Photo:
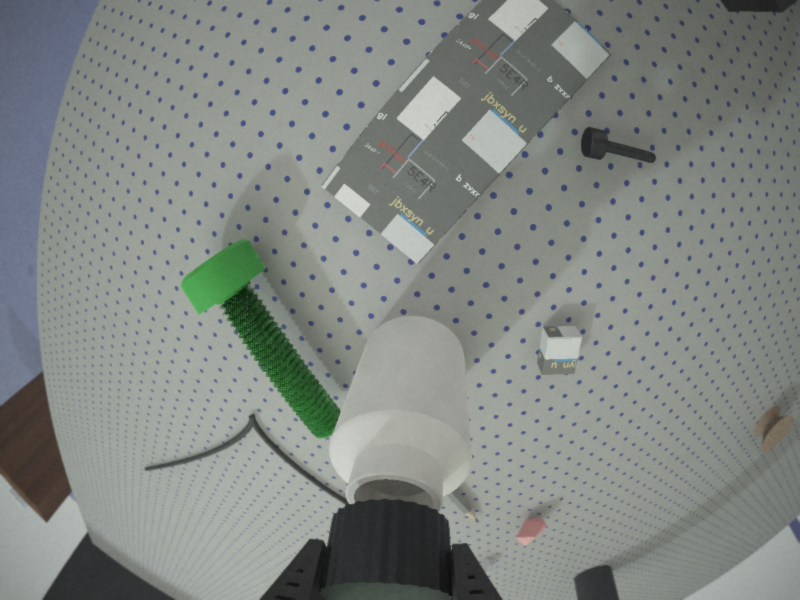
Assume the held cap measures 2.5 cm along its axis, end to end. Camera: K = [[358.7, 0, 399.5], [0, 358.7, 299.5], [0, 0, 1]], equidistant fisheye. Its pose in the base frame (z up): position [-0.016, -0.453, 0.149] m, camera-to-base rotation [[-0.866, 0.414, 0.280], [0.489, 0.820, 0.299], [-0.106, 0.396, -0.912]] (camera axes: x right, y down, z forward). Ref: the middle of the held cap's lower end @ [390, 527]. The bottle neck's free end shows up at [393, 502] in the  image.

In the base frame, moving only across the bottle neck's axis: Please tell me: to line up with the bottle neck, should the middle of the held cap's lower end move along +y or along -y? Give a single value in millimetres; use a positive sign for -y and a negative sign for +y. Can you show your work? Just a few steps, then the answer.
Move right ≈ -0.2 mm, along [-0.82, 0.57, 0.00]
Move farther from the camera ≈ -3.3 mm, along [0.57, 0.82, 0.00]
y: -0.2 × 0.57 + -3.3 × 0.82 = -2.8 mm
Answer: +2.8
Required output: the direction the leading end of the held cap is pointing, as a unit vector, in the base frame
[0.03, -0.09, -1.00]
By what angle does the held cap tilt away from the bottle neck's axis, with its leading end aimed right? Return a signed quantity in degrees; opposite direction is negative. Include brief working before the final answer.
Leading end at [390, 527]
20 mm back along its center line: [386, 586]
If it were straight, that would be at [381, 584]
The difference has a component of 5.7 px right
At about 3.67 px/mm, that's 5.7 / 3.67 = 1.6 mm
Its tail end leans asin(1.6 / 20) = 5° that way, so its leading end points left
Answer: -5
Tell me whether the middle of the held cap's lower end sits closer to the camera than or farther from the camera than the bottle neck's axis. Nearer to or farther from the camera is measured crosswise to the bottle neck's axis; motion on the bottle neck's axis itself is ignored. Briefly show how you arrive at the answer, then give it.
Leading end at [390, 527], bottle neck at [393, 502]
Gap along the axis ≈ 7.5 mm
Pushed straight on, it lands at [393, 508]
Its miss has a component of 5.5 px farther from the camera
Scale that way ≈ 1.65 px/mm
Offset = 5.5 / 1.65 = 3.3 mm
Answer: Farther
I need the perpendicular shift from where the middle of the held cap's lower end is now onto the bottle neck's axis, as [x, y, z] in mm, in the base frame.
[-1.7, -2.9, 0.0]
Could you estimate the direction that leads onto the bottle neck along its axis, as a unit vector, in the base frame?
[0.00, 0.00, -1.00]
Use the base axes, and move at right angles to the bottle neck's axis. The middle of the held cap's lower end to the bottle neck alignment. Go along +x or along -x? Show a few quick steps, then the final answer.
Move right ≈ -0.2 mm, along [-0.82, 0.57, 0.00]
Move farther from the camera ≈ -3.3 mm, along [0.57, 0.82, 0.00]
x: -0.2 × -0.82 + -3.3 × 0.57 = -1.7 mm
Answer: -x
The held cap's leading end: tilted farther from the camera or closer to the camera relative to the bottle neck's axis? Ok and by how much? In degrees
Closer, 3°
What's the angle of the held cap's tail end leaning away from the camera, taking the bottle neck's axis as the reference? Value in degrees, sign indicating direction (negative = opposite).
+3
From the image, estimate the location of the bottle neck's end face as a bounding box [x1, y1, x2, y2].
[347, 474, 440, 525]
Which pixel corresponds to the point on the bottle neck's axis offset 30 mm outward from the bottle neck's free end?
[379, 588]
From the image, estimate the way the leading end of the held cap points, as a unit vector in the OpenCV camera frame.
[0.03, -0.45, 0.89]
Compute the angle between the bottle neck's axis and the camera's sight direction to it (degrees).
56°
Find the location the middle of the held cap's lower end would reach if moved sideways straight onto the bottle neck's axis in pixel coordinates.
[390, 522]
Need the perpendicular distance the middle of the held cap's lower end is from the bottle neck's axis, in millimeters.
3.3 mm
